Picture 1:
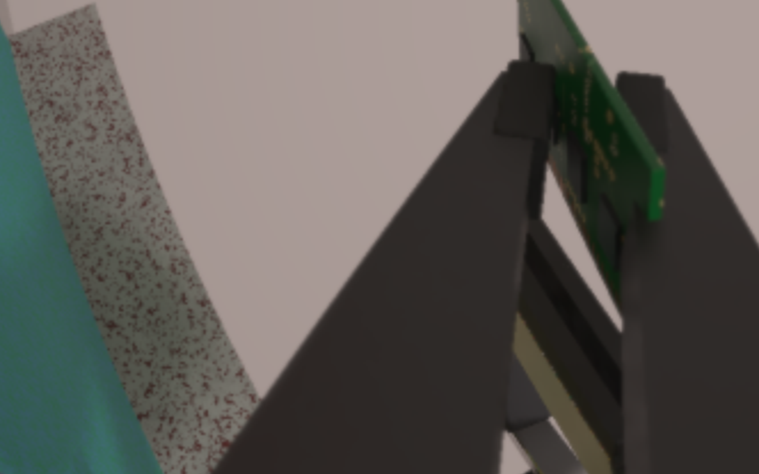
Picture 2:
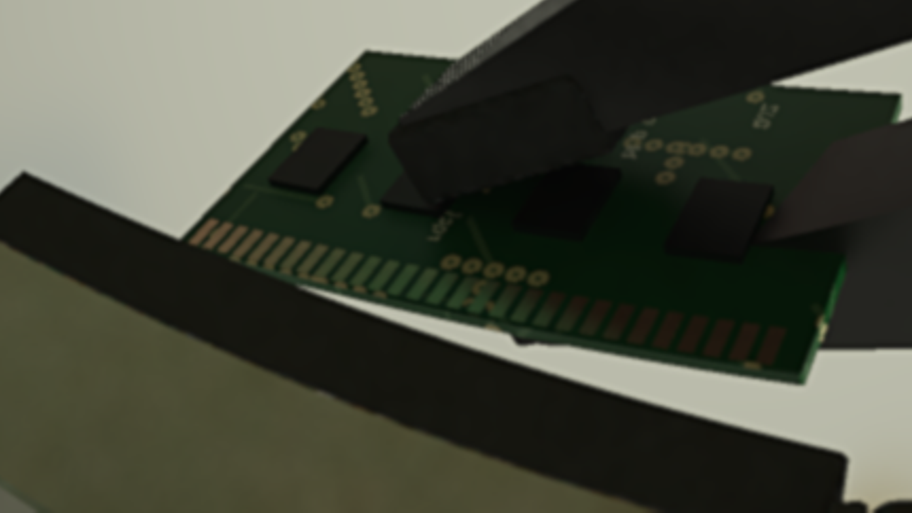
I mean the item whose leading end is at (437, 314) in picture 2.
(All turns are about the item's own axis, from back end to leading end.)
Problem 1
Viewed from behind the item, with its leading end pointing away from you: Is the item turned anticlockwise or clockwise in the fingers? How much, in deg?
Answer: 20.4° anticlockwise
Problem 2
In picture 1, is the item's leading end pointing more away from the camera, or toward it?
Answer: away
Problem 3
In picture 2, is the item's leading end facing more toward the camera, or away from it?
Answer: toward
